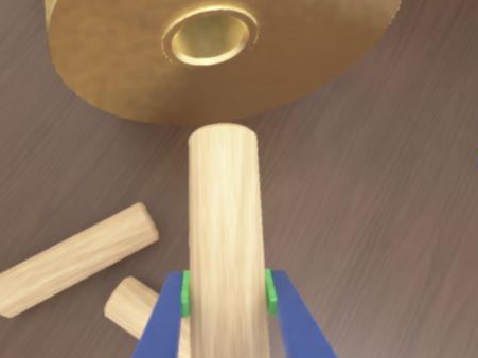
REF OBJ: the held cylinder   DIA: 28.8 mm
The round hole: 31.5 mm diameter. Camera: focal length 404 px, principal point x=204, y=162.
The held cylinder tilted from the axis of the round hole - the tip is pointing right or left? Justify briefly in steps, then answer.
Tip at x=222, y=135
50 mm back along its center line: x=226, y=254
If it were straight, that would be at x=245, y=252
The difference has a component of 19.2 px left
At about 2.58 px/mm, that's 19.2 / 2.58 = 7.4 mm
Its back end leans asin(7.4 / 50) = 9° that way, so its tip points right
Final answer: right

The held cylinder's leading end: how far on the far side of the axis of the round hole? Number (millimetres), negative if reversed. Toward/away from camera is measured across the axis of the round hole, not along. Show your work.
Tip at x=222, y=135, round hole at x=210, y=42
Gap along the axis ≈ 43.4 mm
Pushed straight in, it lands at x=205, y=50
Its miss has a component of 6.7 px to the far side
Scale that way ≈ 1.3 px/mm
Offset = 6.7 / 1.3 = 5.2 mm
Final answer: 5.2

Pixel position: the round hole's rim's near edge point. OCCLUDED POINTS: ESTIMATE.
x=206, y=19

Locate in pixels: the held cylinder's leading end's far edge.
x=224, y=145

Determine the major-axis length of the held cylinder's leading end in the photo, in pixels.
58 px

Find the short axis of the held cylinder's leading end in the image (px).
22 px

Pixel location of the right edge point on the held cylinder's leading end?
x=251, y=133

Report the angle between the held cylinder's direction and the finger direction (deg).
53°

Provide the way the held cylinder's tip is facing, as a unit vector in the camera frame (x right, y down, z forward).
[-0.02, -0.95, 0.31]

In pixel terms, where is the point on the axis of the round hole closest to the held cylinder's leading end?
x=228, y=128
